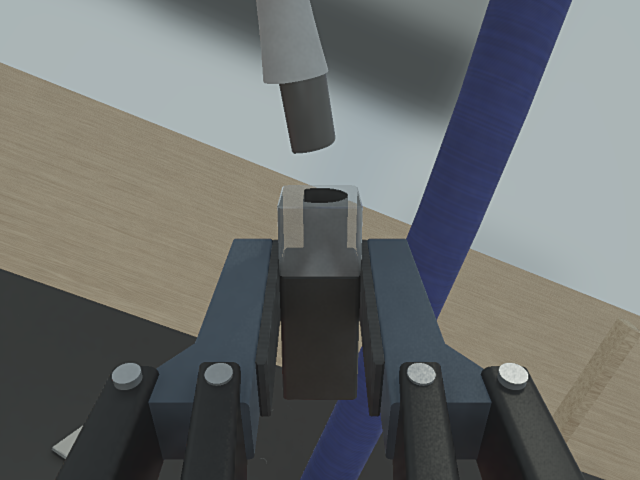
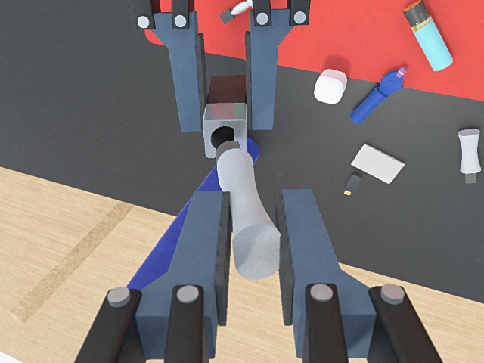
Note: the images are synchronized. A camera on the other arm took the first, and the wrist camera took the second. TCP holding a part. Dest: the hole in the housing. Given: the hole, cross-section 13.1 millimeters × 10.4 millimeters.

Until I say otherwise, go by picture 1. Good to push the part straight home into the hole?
No. Tilt the part's rear end 9.2 deg to the right and 5.9 deg further from the camera, pivoting on its tip. Twist it 3.4 deg clockwise, as seen from its rear end. Move the part 2.7 mm to the right. Then guide it straight in.
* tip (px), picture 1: (307, 144)
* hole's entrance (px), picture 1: (319, 195)
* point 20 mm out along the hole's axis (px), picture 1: (319, 106)
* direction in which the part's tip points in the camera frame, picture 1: [0.16, 0.88, 0.44]
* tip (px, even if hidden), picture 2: (230, 154)
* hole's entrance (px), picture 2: (225, 139)
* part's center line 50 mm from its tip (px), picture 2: (250, 226)
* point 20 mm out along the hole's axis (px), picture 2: (223, 165)
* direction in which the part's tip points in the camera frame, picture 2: [-0.15, -0.50, 0.86]
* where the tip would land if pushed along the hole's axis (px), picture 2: (231, 139)
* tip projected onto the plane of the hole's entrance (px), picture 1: (308, 194)
